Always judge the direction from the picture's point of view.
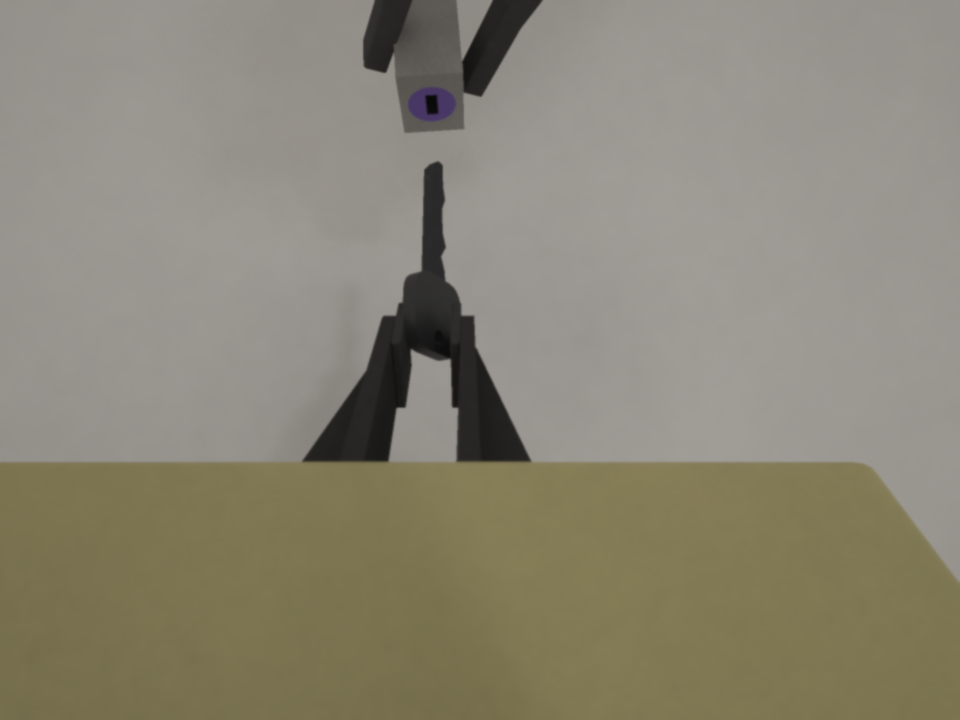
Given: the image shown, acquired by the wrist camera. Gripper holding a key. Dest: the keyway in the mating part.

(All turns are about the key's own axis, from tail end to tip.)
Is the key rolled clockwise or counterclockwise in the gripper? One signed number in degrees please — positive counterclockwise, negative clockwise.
31
